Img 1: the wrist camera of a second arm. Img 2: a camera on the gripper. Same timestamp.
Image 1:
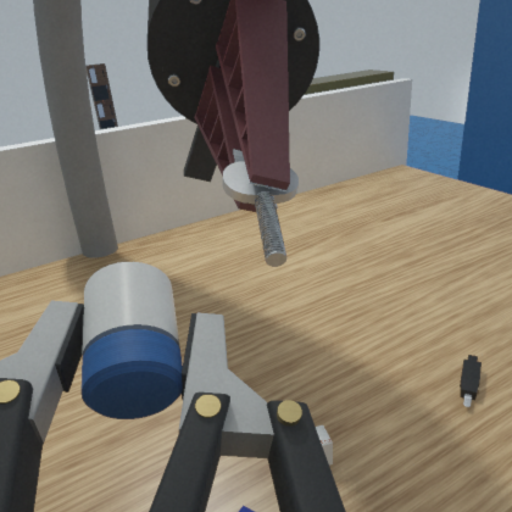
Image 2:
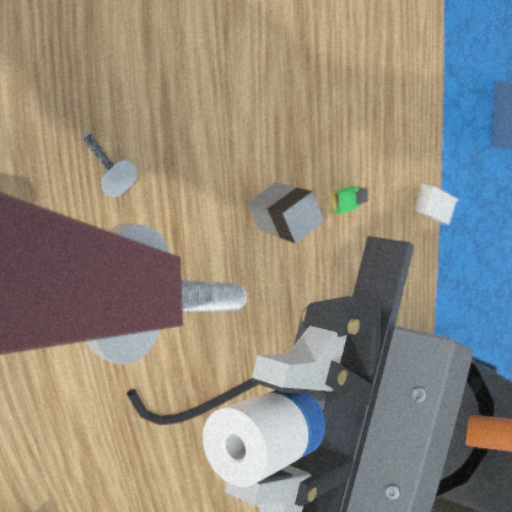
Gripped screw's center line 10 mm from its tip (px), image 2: [207, 296]
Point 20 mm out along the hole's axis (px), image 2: [175, 472]
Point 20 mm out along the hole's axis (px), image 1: [126, 238]
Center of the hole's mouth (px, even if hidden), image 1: [129, 292]
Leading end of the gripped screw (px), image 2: [235, 296]
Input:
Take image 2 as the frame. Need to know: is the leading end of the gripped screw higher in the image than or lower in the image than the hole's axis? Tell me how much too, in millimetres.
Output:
Higher, 33 mm
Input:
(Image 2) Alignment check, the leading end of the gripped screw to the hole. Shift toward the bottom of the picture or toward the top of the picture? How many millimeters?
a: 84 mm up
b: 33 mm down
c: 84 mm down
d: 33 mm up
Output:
b
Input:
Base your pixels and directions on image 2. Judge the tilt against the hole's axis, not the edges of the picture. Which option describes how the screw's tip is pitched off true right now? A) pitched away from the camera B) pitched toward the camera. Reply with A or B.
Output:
A
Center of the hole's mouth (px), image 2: [233, 448]
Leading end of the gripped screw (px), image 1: [276, 260]
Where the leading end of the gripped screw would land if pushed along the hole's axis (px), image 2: [252, 295]
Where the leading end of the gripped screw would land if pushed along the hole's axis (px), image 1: [282, 275]
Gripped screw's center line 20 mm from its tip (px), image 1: [266, 209]
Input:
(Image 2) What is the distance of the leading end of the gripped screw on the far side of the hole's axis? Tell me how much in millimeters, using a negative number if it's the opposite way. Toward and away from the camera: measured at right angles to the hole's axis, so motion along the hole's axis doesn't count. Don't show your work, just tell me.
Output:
-18
